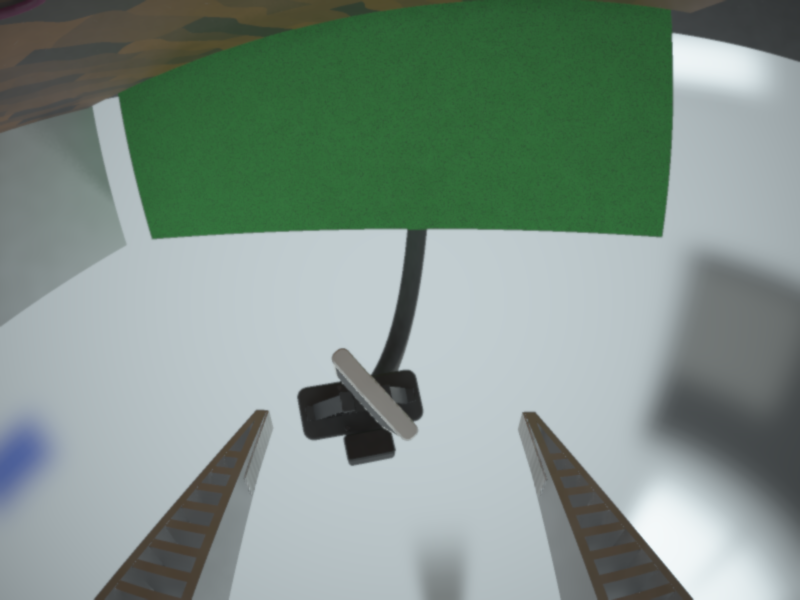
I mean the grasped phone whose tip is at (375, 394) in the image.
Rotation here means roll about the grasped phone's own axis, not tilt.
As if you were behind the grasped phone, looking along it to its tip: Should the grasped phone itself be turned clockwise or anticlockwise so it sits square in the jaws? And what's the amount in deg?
31° anticlockwise
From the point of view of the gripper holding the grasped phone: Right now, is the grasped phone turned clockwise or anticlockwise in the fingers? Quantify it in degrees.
31° clockwise
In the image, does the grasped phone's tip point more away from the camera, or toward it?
toward
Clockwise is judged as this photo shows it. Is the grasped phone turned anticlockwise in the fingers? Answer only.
yes
